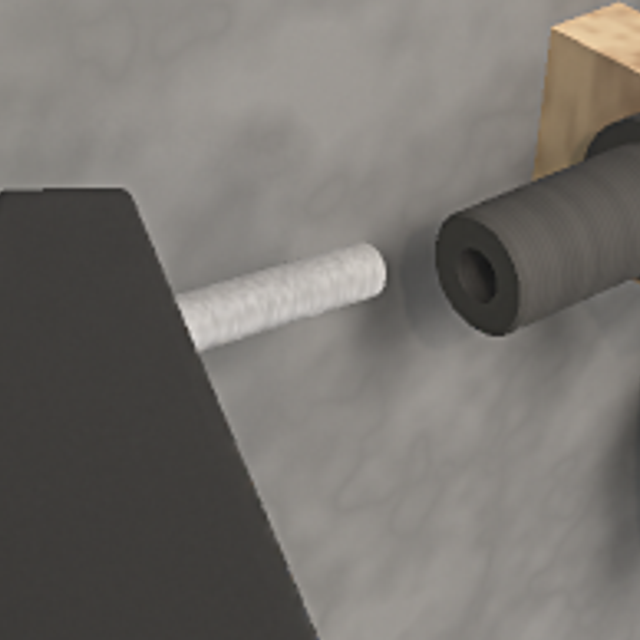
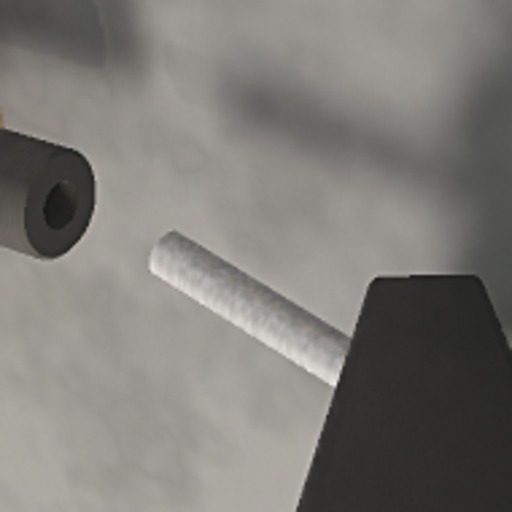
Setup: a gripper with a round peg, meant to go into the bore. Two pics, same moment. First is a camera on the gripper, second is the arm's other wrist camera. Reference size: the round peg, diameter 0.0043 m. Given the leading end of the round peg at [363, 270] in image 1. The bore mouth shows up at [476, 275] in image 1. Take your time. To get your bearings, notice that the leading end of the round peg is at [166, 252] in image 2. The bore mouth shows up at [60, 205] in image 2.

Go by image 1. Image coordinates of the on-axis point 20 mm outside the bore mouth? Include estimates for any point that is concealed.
[275, 361]
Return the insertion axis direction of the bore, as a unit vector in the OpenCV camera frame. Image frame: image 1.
[0.83, -0.32, 0.46]
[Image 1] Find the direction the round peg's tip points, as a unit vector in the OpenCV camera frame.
[0.75, -0.21, 0.62]
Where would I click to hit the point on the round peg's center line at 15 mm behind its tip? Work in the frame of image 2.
[292, 331]
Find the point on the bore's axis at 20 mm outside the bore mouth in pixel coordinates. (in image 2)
[240, 263]
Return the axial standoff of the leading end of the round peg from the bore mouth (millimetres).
10
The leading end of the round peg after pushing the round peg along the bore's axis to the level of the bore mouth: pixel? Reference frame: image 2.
[81, 225]
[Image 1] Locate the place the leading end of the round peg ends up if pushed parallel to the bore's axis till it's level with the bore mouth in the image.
[460, 230]
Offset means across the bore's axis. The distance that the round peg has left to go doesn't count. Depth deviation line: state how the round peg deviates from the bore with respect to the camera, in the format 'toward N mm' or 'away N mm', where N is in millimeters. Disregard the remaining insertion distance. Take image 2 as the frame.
away 4 mm
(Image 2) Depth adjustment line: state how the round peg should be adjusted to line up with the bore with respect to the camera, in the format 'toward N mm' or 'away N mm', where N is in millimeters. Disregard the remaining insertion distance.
toward 4 mm
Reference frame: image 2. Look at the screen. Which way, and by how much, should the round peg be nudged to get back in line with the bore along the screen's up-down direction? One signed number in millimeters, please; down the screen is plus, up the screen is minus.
-1 mm
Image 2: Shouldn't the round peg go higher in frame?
Yes
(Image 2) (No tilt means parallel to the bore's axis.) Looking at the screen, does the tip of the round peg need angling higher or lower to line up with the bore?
Lower
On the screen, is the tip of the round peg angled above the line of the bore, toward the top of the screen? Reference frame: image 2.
Yes
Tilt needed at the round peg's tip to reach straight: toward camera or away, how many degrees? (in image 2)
Away, 2°
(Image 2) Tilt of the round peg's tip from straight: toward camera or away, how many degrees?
Toward, 2°
